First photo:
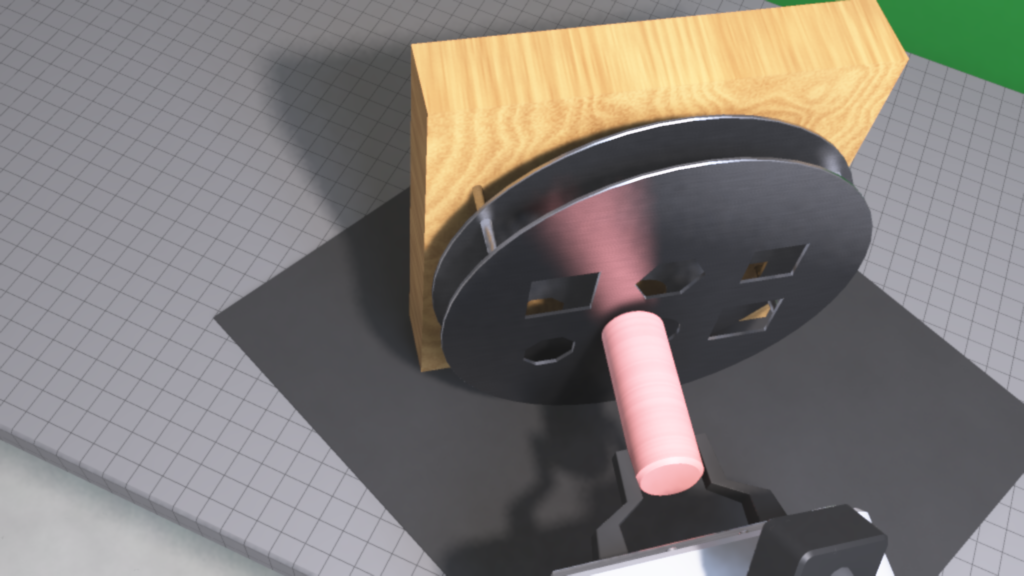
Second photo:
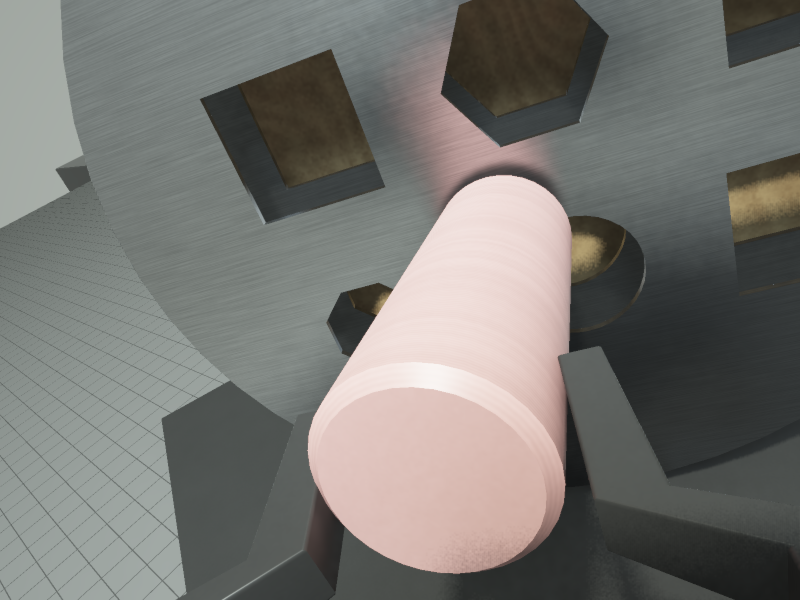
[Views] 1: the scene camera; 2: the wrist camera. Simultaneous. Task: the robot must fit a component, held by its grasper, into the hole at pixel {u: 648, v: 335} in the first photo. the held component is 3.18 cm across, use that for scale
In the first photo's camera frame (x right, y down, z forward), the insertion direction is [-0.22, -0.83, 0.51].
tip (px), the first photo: (631, 328)
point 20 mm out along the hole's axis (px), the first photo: (659, 368)
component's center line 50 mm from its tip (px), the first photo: (652, 409)
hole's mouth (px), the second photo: (575, 277)
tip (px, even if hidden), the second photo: (503, 238)
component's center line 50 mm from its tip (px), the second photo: (473, 334)
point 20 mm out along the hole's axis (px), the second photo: (587, 321)
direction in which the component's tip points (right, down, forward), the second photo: [0.25, -0.42, 0.87]
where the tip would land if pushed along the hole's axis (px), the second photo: (503, 230)
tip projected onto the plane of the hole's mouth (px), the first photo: (629, 321)

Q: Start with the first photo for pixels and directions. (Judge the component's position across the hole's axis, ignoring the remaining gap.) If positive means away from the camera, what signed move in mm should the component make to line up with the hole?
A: +21.7 mm

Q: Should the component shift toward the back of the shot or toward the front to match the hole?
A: Toward the back

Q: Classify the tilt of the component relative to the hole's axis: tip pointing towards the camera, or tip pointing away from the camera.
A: away

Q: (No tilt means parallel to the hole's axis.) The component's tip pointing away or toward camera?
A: away

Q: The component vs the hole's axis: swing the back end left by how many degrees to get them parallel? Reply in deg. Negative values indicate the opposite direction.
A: -2.9

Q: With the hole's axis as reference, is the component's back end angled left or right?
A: left

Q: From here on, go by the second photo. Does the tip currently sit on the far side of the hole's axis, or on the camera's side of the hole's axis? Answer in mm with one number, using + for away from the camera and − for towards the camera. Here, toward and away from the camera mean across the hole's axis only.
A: -17.1

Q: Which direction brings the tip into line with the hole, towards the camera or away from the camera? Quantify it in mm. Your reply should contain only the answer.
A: away, 17.1 mm
